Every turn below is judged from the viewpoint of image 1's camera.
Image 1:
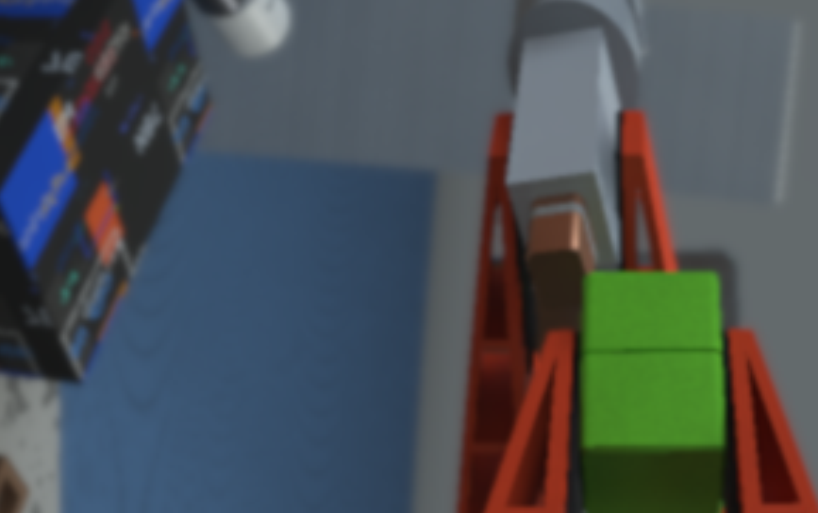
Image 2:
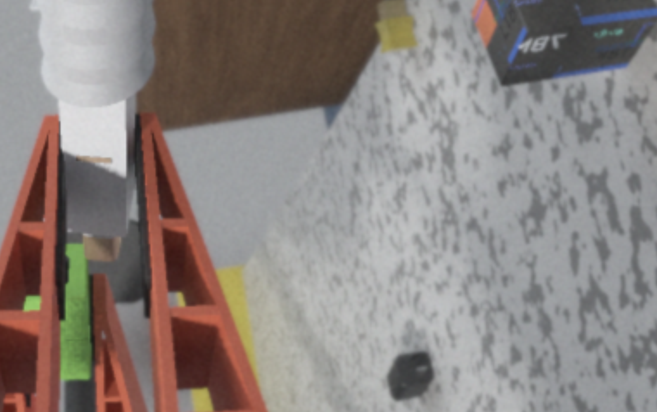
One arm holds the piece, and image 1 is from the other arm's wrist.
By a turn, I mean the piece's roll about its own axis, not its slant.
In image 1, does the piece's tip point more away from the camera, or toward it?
Toward
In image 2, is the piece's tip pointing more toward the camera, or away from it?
Away
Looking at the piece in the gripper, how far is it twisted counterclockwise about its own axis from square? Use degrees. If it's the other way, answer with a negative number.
9
